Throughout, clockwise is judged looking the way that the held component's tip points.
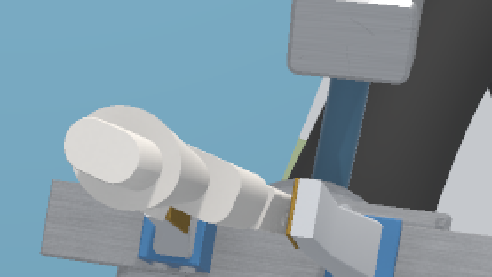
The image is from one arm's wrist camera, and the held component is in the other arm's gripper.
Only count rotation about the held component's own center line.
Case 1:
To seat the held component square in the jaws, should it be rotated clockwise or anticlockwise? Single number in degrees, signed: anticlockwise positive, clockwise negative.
-16
